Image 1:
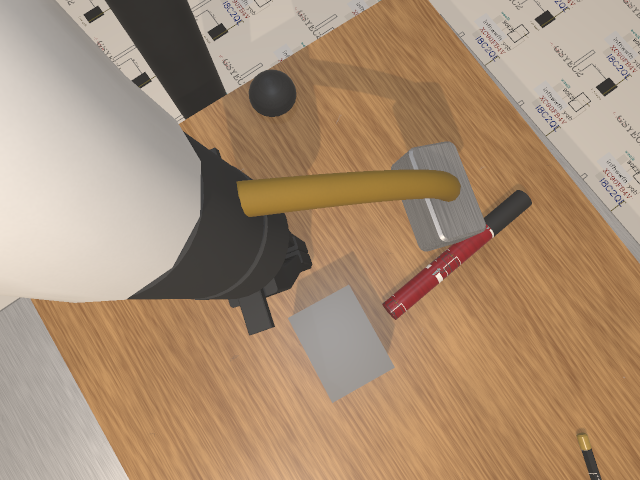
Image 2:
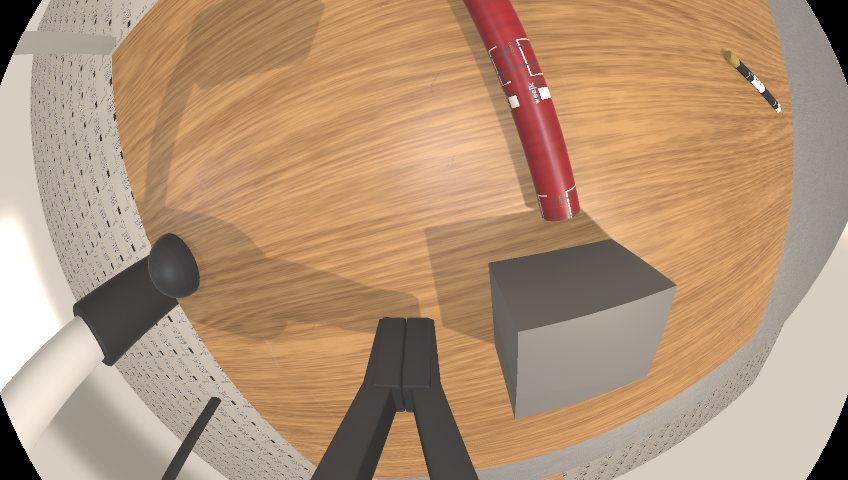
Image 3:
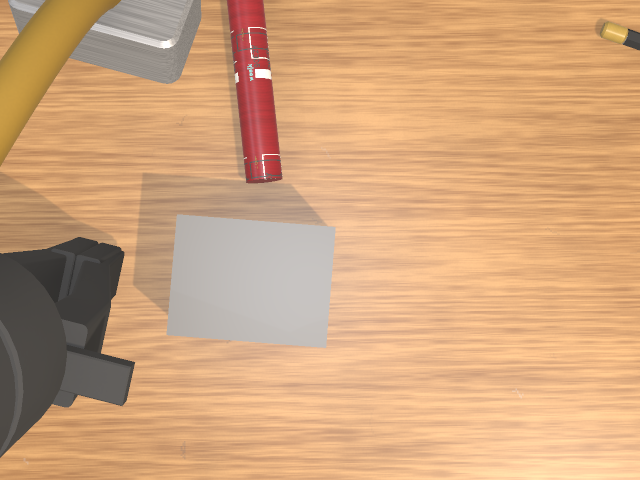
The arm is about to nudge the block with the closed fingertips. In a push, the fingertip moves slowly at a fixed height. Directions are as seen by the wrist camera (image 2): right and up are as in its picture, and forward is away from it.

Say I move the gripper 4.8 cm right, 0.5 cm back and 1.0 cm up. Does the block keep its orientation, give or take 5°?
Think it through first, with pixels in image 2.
The push goes from (407, 334) to (519, 313).
In image 2, it goes mostly right.
The center of mass is at (574, 323). Projected to the push's height, it's at (562, 306).
The push's line passes through the center of mass.
Pushing right, through the center of mass, slides it with almost no turn.
Answer: Yes

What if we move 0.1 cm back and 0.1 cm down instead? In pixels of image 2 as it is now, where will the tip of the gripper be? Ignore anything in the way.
(407, 336)

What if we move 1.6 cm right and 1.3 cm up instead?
(445, 307)

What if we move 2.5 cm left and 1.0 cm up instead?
(352, 311)

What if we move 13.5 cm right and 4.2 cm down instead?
(638, 379)
